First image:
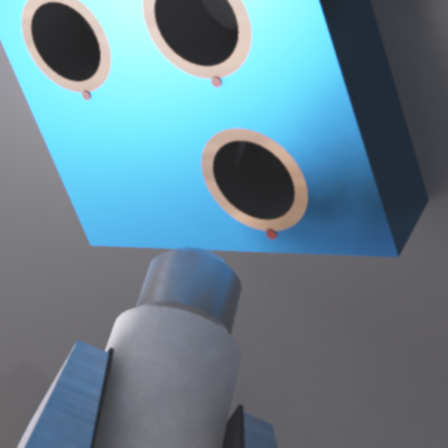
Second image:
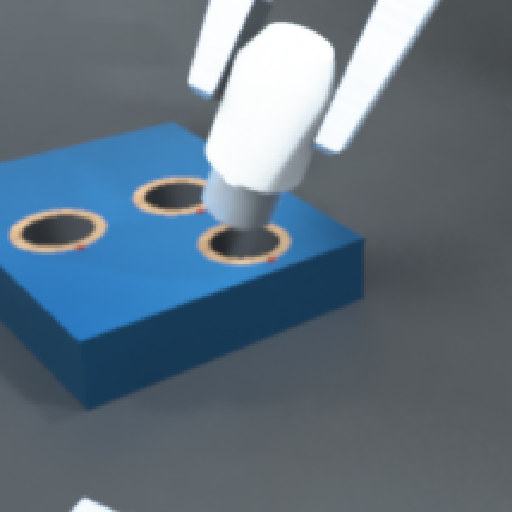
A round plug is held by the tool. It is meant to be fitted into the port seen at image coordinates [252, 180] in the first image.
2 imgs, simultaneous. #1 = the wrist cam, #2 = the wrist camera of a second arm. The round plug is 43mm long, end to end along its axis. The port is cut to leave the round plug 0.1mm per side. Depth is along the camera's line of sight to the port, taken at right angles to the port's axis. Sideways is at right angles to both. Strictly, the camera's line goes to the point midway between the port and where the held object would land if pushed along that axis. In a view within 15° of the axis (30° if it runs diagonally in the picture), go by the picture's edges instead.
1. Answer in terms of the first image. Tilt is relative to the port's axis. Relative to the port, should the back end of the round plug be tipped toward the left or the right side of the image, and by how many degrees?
Toward the left side, 21 degrees

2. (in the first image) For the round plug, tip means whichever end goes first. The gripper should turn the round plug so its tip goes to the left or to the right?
So the tip goes to the right.

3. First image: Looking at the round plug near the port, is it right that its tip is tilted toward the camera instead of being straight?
Yes

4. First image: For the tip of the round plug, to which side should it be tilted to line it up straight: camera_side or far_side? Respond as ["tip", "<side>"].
["tip", "far_side"]

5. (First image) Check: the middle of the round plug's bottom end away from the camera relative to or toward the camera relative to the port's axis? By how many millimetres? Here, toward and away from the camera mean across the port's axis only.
10.9 mm away

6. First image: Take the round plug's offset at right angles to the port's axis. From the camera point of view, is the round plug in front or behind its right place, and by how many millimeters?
Behind, 10.9 mm
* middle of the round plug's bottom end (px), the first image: (198, 267)
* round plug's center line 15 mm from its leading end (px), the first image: (175, 349)
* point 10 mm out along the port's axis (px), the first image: (224, 213)
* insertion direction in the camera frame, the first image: [0.48, -0.41, 0.78]
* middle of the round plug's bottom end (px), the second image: (236, 213)
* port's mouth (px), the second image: (244, 242)
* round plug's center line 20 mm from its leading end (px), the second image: (264, 137)
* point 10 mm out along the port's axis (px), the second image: (242, 202)
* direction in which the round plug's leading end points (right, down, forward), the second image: [-0.40, 0.77, 0.49]
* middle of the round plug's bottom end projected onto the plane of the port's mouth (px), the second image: (238, 266)
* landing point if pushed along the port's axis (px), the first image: (235, 222)

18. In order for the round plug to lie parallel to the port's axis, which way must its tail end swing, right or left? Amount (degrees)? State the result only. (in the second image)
18° left

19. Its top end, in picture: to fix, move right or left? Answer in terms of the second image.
left
